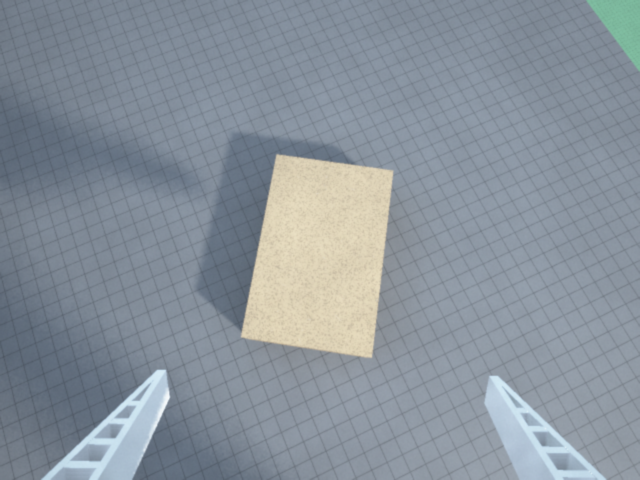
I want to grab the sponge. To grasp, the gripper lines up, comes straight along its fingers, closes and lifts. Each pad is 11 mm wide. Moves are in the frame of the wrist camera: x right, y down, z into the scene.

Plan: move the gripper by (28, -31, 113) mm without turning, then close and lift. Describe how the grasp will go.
A finger hits the sponge on the way in.

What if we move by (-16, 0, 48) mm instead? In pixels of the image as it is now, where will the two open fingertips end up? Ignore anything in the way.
(170, 347) and (408, 351)
